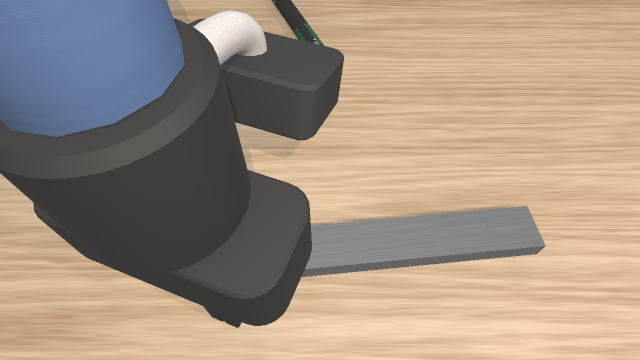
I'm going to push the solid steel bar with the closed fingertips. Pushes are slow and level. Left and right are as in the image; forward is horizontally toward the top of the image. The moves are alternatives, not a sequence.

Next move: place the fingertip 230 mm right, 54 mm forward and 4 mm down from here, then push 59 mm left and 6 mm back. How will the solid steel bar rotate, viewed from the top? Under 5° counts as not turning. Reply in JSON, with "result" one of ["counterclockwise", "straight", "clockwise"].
{"result": "straight"}

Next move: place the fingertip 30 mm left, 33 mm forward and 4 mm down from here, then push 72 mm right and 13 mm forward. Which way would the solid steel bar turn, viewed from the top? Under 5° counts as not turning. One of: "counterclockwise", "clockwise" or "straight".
straight

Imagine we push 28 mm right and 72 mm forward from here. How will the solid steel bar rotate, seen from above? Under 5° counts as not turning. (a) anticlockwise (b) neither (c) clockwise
c
